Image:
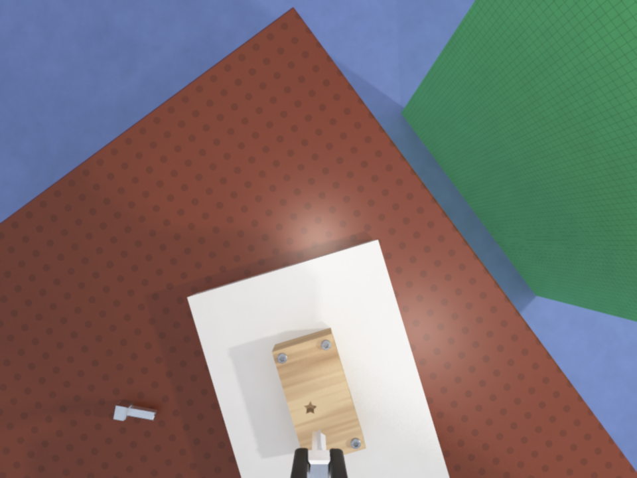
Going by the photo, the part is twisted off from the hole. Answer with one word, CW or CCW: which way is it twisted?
CW

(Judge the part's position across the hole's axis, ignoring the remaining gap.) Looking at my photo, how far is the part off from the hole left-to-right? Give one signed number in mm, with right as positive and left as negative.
+4.8 mm

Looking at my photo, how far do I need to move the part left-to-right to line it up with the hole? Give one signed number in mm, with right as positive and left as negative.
-4.8 mm

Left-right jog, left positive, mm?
4.8 mm

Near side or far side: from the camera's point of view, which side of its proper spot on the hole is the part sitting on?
Near side

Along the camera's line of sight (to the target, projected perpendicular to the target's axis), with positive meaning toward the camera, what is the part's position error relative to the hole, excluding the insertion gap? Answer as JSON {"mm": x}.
{"mm": 6.3}

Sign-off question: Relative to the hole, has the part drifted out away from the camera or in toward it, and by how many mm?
In toward the camera, 6.3 mm
